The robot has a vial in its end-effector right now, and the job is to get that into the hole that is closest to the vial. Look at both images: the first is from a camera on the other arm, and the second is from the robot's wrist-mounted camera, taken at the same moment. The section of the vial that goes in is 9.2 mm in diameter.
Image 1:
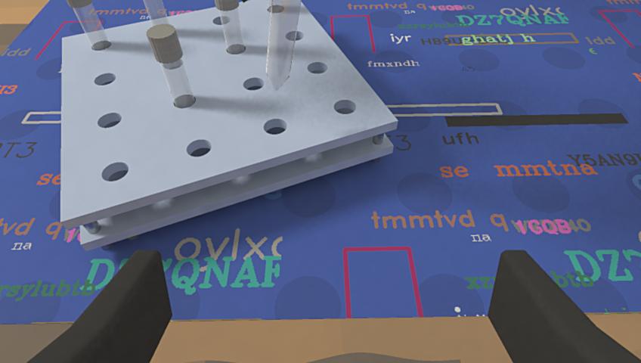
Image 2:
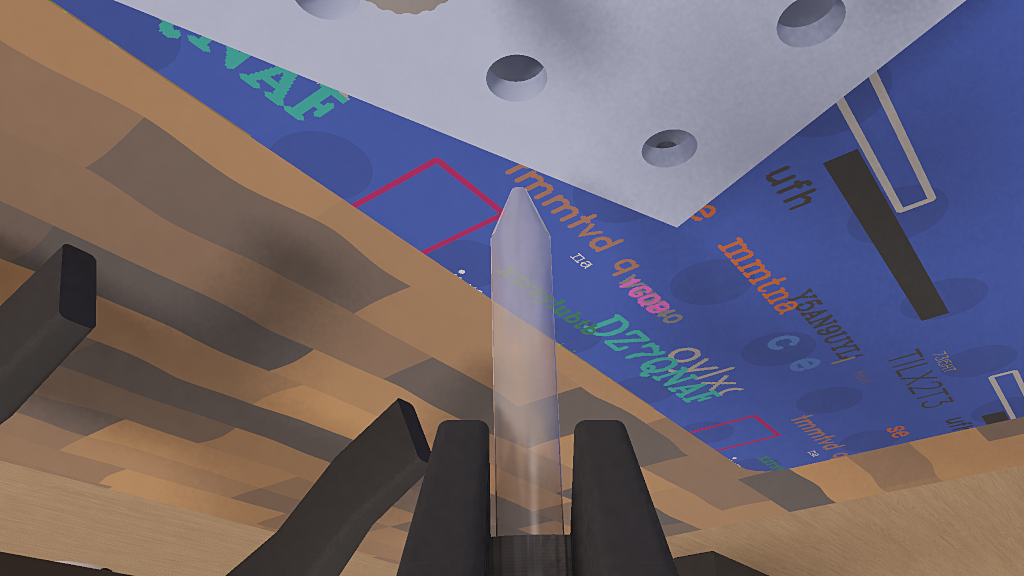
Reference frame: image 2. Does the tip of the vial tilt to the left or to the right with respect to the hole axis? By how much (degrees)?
Left, 1°
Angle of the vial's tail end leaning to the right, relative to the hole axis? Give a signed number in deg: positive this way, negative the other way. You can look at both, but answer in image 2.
1
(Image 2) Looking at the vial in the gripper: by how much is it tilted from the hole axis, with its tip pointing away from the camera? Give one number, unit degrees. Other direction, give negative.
-13
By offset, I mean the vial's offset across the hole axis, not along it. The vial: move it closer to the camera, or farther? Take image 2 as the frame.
Closer
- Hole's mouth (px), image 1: (275, 126)
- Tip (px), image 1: (276, 88)
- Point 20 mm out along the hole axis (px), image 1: (270, 88)
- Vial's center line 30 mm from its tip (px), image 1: (284, 22)
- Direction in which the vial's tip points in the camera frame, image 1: [-0.17, 0.54, 0.82]
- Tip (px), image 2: (518, 190)
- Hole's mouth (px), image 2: (516, 78)
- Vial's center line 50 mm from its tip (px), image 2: (529, 522)
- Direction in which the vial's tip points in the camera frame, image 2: [-0.03, -0.94, 0.34]
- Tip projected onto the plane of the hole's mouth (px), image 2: (517, 93)
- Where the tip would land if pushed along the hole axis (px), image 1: (281, 129)
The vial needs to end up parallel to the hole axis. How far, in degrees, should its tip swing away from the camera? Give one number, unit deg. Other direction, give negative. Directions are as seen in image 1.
-8
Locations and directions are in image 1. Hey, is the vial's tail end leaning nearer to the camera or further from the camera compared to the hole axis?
Nearer
